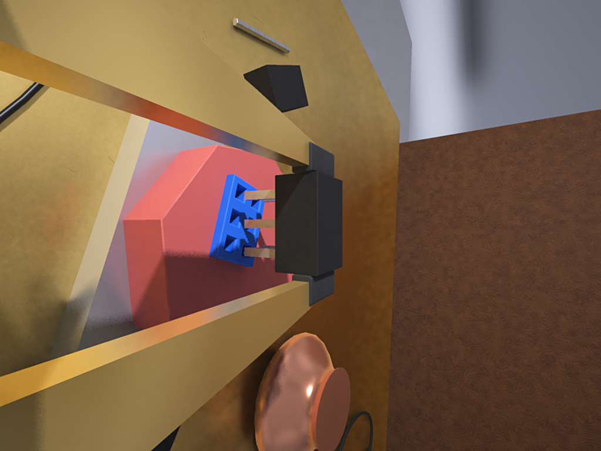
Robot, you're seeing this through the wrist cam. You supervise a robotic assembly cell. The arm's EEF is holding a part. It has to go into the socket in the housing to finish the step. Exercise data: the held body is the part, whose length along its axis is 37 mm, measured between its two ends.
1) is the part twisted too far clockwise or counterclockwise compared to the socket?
counterclockwise
